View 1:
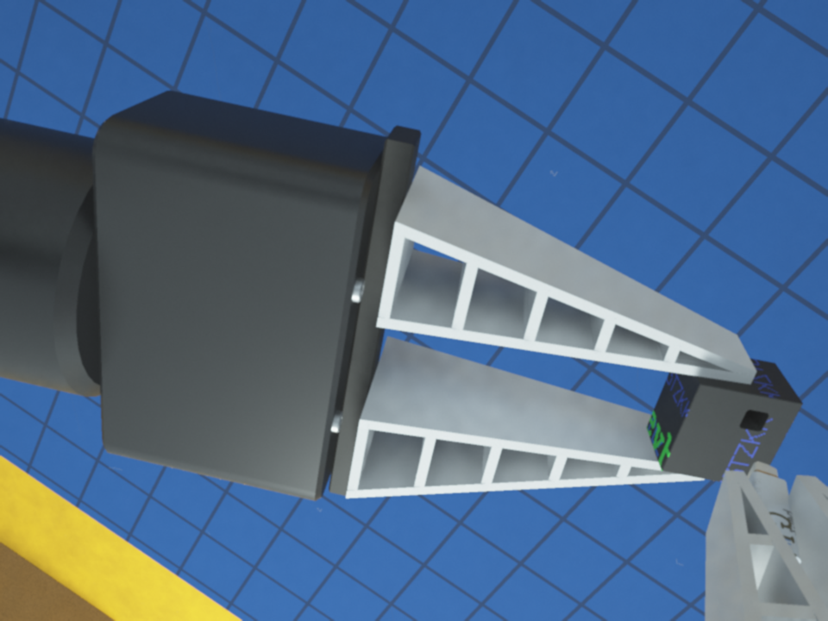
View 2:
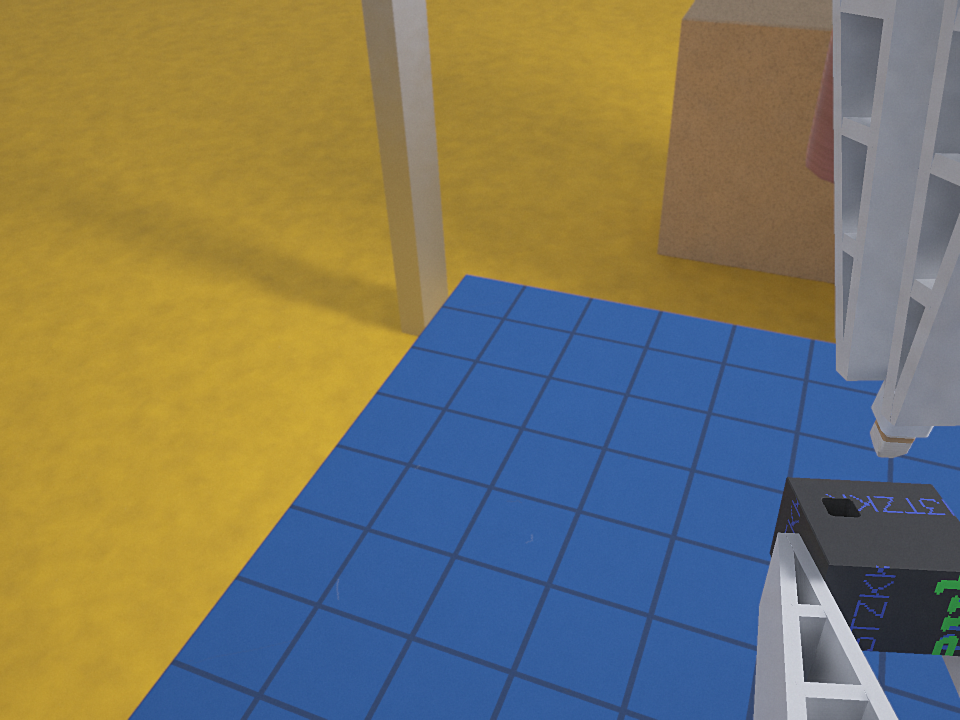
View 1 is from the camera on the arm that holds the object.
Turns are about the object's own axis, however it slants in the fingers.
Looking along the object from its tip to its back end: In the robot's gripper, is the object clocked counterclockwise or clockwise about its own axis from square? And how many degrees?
Counterclockwise, 8°
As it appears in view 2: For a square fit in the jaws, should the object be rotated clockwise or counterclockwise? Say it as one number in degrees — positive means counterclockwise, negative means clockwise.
8
